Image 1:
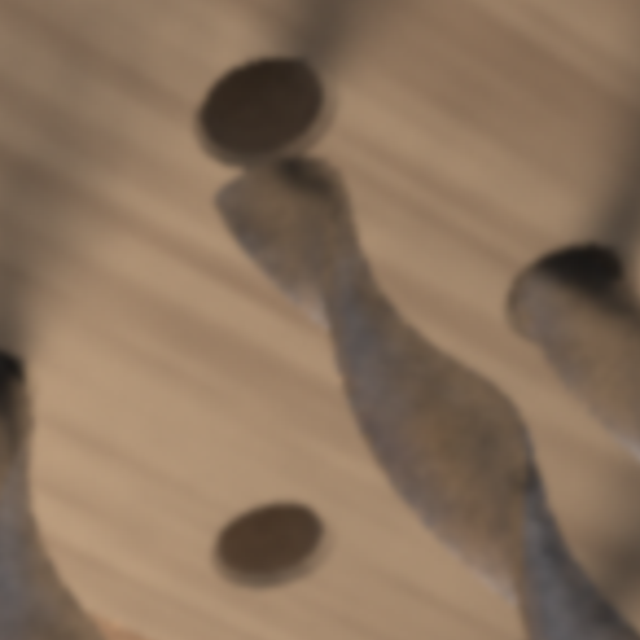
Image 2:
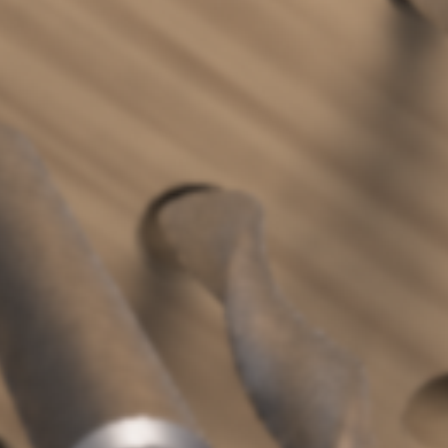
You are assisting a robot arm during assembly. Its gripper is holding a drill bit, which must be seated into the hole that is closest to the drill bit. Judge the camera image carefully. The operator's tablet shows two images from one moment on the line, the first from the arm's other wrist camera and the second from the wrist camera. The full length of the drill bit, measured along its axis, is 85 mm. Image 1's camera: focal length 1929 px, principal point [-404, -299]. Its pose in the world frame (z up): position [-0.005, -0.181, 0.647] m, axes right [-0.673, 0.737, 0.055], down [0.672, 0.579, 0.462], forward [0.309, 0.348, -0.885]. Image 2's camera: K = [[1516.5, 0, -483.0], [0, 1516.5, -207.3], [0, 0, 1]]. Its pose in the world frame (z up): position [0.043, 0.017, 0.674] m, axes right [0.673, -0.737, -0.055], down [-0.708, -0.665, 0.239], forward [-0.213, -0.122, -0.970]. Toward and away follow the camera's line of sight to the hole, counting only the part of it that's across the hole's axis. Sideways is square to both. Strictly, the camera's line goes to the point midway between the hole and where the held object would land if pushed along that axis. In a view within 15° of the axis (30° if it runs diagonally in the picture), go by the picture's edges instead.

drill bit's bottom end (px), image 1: [271, 183]
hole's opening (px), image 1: [265, 113]
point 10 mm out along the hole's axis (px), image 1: [318, 206]
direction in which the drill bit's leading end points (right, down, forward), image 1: [-0.12, -0.40, 0.91]
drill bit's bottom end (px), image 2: [207, 209]
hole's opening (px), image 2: [191, 233]
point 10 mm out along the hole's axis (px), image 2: [233, 290]
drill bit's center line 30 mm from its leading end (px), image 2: [332, 431]
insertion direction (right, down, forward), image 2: [0.06, -0.24, 0.97]
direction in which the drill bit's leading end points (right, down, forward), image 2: [0.12, -0.30, 0.95]
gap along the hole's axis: 3 mm
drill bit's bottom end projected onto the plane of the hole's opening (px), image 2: [196, 194]
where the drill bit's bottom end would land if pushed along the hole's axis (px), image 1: [257, 156]

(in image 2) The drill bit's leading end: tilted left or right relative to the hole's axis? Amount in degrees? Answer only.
right, 5 degrees

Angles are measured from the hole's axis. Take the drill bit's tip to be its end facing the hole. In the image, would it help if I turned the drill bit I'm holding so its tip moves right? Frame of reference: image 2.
No

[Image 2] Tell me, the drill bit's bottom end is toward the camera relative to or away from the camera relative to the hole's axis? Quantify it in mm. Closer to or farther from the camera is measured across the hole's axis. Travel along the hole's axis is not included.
toward, 3 mm

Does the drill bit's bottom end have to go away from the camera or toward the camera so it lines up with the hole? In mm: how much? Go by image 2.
away, 3 mm

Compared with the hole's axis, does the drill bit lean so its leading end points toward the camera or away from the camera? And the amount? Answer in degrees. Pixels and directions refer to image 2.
toward, 1 degree
